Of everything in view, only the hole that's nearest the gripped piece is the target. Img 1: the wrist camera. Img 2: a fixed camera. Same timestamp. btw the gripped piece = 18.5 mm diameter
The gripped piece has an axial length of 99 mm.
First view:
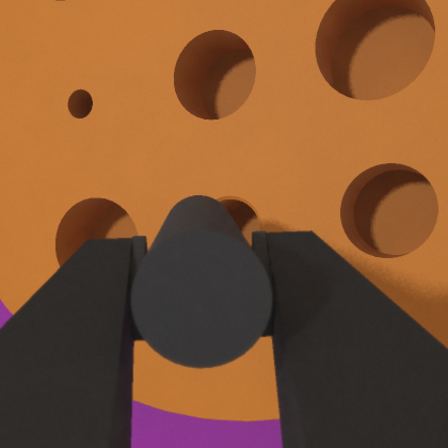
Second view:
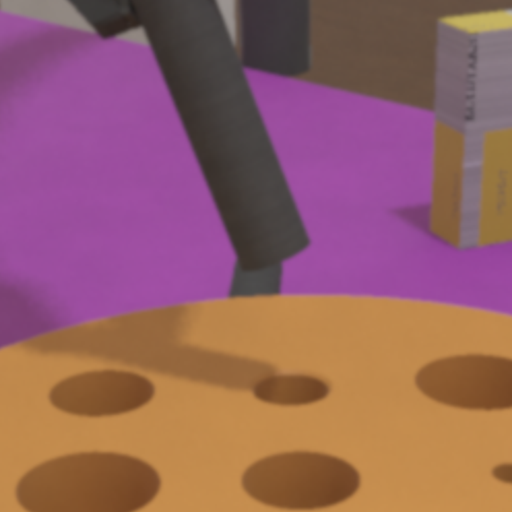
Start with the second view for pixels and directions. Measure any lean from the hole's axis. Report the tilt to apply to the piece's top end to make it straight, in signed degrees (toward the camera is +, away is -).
+7°
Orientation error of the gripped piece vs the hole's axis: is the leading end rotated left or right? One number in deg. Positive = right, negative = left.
21
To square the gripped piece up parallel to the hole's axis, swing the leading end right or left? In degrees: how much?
21 deg left
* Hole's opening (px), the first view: (229, 230)
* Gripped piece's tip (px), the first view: (198, 229)
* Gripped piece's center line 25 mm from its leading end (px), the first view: (199, 239)
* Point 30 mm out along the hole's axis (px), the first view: (195, 230)
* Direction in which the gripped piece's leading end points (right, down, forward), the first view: [0.03, -0.20, 0.98]
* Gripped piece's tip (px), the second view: (275, 255)
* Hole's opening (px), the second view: (290, 386)
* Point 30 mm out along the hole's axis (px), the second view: (289, 278)
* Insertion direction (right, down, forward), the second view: [0.03, 0.88, 0.47]
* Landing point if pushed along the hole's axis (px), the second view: (277, 387)
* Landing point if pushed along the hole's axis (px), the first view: (239, 229)
